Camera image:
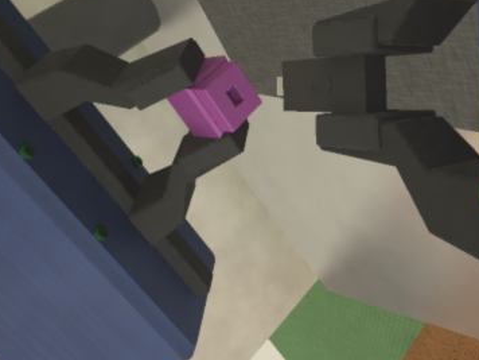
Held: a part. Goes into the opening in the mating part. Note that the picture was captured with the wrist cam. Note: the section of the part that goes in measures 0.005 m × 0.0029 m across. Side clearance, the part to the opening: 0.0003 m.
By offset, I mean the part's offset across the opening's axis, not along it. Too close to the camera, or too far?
Too far.
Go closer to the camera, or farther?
Closer.
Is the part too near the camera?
No
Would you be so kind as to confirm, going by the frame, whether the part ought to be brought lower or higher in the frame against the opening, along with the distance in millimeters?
Lower, 2.4 mm
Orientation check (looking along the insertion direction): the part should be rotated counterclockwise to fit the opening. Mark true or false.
True
